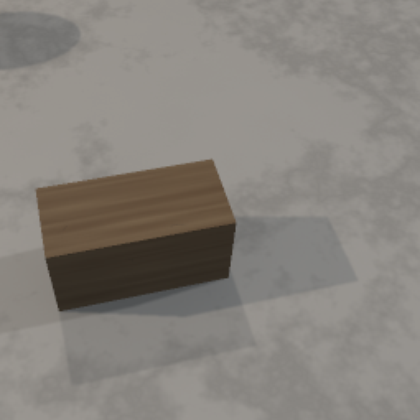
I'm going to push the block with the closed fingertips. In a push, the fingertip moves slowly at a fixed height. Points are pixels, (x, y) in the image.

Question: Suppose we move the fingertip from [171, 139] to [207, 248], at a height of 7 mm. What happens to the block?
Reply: It slides, and turns clockwise by about 50° (seen from above).
